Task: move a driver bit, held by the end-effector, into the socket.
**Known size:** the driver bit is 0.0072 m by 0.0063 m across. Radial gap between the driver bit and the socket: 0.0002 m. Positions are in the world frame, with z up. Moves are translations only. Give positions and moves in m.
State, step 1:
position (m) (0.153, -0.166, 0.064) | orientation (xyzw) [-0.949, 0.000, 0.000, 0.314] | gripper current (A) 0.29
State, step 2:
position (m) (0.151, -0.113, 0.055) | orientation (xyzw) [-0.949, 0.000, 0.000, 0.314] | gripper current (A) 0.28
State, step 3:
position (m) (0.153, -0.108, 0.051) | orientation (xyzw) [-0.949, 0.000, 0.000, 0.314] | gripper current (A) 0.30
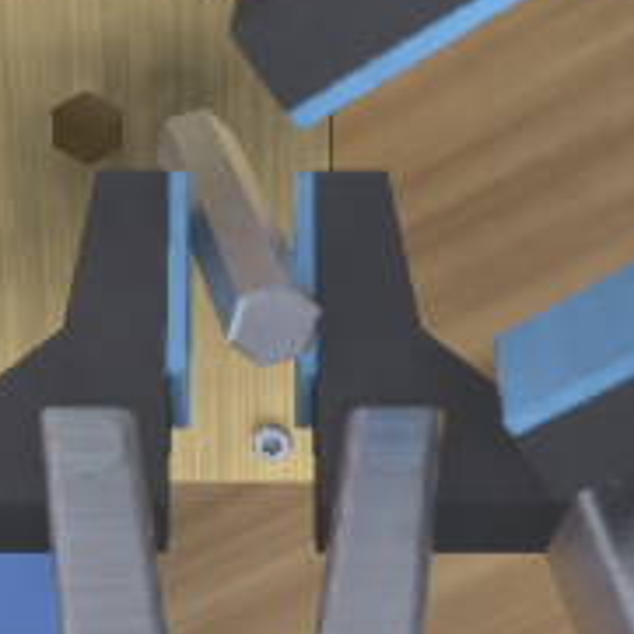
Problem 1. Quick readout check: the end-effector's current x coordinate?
0.153

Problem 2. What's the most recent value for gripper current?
0.30 A

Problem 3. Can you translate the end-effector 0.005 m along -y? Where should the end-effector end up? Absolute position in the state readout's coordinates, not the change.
(0.153, -0.113, 0.051)
